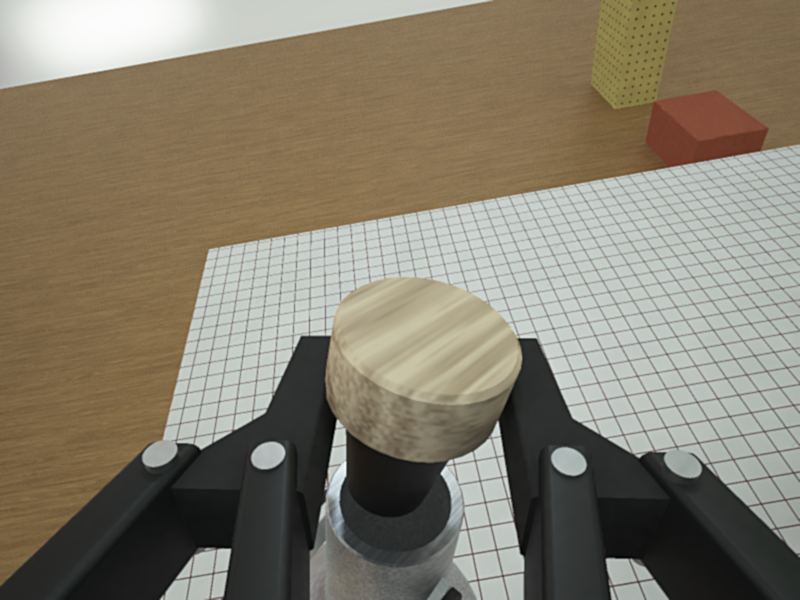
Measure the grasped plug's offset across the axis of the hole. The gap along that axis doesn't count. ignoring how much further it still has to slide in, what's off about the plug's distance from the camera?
it's too far
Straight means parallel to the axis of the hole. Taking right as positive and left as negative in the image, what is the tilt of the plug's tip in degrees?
-6°
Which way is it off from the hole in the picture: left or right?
Left
